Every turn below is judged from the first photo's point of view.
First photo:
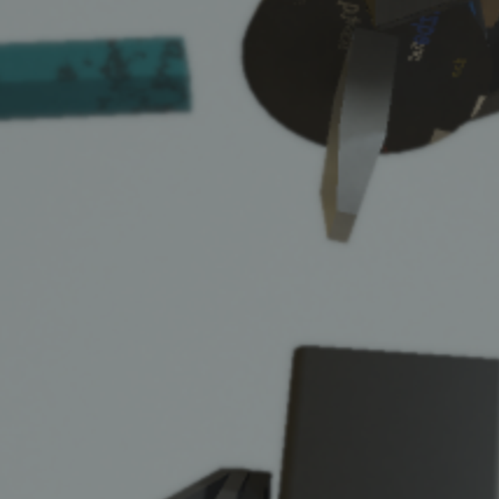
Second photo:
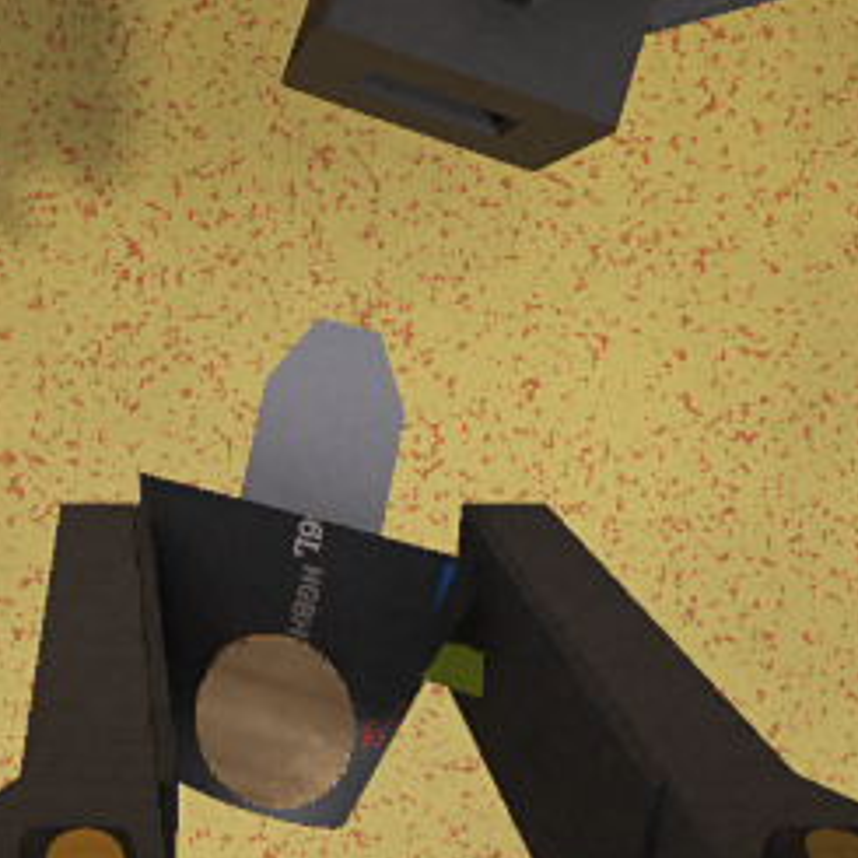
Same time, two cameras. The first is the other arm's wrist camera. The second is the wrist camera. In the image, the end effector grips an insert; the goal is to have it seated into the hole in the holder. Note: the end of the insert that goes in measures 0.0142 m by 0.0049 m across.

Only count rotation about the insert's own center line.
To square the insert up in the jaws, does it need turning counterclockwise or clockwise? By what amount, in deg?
counterclockwise, 8°
